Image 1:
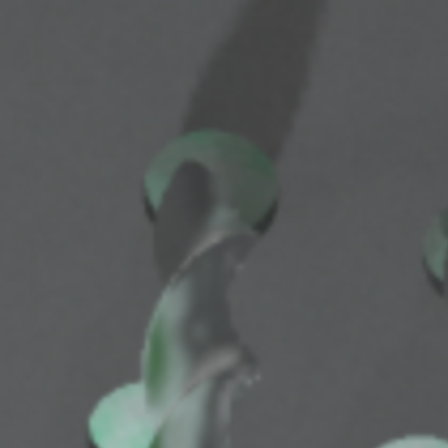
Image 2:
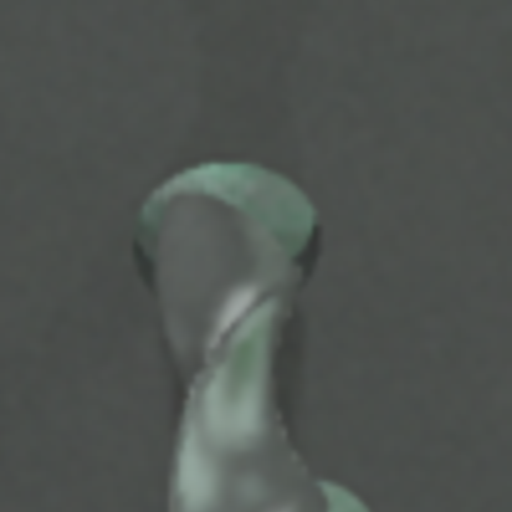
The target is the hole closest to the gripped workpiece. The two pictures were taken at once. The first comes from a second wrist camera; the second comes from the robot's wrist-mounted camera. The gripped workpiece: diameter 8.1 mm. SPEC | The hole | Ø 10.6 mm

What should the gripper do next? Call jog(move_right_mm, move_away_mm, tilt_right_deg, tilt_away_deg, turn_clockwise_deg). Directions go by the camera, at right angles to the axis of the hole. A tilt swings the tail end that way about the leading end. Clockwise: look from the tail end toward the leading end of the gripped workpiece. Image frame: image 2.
jog(0.0, 0.8, 0, 0, 0)
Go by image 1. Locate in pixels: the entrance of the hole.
[211, 194]
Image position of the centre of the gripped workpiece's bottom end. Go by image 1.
[208, 203]
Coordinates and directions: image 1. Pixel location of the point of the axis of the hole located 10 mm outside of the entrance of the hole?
[209, 248]
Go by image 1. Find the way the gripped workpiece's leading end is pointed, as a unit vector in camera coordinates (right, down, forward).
[0.02, -0.45, 0.89]
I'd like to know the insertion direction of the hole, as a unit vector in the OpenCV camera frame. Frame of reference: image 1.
[0.03, -0.45, 0.89]
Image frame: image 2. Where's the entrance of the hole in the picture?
[226, 244]
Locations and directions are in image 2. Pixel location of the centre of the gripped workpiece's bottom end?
[226, 234]
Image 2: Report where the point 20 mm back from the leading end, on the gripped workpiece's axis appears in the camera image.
[244, 451]
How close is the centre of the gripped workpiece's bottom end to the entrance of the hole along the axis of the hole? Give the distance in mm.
0 mm
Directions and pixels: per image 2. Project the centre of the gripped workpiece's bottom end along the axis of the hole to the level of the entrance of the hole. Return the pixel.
[226, 232]
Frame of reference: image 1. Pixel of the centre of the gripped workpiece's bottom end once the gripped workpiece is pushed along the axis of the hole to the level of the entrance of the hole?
[208, 202]
